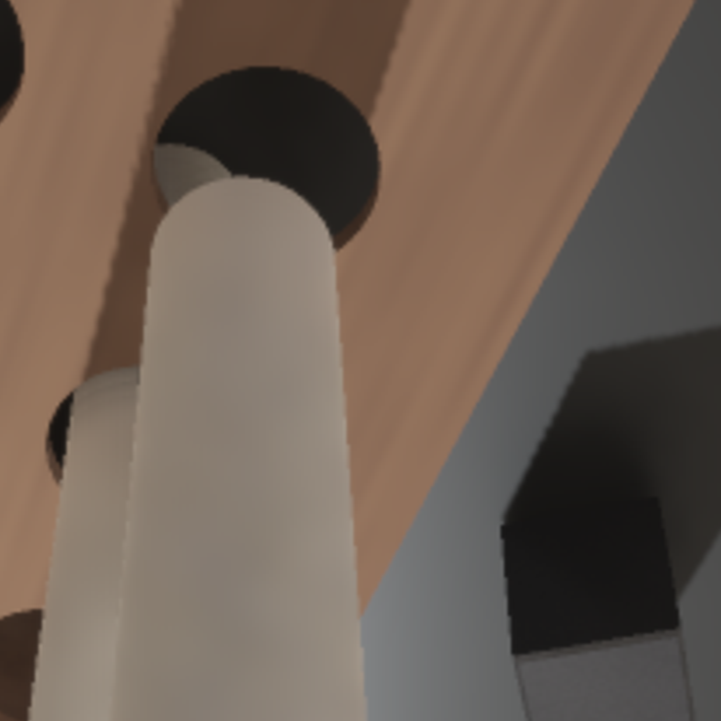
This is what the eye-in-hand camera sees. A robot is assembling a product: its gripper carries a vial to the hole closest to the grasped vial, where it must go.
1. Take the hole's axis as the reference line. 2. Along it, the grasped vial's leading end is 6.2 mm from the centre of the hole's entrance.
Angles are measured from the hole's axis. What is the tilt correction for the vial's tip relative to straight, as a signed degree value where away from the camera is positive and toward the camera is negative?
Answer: -8°
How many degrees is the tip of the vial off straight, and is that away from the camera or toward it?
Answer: 8°, away from the camera
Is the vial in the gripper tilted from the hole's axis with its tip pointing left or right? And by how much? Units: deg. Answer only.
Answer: left, 1°
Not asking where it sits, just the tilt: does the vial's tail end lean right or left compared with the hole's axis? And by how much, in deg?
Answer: right, 1°
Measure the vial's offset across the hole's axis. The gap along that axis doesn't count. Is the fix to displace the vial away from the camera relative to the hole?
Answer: No
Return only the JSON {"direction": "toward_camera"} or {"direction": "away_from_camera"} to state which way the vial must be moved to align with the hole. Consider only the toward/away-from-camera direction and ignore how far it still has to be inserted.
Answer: {"direction": "toward_camera"}
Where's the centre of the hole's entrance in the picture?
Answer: [266, 173]
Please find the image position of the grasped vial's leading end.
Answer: [242, 260]
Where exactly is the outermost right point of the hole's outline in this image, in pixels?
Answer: [380, 178]
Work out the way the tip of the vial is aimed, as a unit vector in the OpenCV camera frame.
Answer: [-0.01, -0.60, 0.80]
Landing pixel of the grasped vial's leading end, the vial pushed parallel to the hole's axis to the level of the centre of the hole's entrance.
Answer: [244, 217]
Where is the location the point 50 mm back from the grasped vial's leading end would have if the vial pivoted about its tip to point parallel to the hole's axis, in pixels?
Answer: [221, 705]
